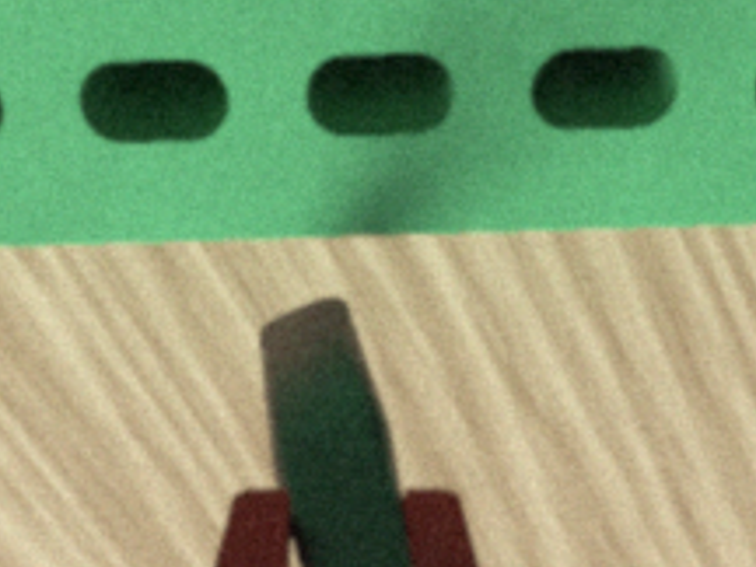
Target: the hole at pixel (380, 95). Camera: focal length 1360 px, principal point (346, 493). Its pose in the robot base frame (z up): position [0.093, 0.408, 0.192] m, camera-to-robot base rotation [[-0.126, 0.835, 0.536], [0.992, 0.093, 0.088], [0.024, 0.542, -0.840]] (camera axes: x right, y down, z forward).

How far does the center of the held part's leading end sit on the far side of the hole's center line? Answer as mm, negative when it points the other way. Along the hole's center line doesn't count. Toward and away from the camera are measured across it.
25.5
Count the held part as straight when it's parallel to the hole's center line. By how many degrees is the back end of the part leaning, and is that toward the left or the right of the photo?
4°, toward the right.
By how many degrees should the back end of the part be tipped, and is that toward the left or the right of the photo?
4°, toward the left.
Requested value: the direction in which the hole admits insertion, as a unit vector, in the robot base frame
[0.00, 0.00, -1.00]
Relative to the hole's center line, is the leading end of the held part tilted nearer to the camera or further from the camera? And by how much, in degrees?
10° further
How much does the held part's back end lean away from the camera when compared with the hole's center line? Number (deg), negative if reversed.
-10
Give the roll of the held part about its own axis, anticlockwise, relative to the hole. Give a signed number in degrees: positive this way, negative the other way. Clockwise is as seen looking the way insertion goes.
21
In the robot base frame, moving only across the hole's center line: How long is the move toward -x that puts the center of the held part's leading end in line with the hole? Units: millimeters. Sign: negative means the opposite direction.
26.9
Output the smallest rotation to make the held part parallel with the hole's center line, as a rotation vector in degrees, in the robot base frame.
[2, 11, 0]
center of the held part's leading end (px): (302, 315)
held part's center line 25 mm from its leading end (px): (315, 377)
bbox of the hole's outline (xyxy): [305, 52, 453, 136]
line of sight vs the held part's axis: 15°
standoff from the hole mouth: 2.2 mm
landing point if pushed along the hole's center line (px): (302, 308)
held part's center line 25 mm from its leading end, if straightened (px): (301, 418)
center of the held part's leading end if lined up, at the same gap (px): (380, 101)
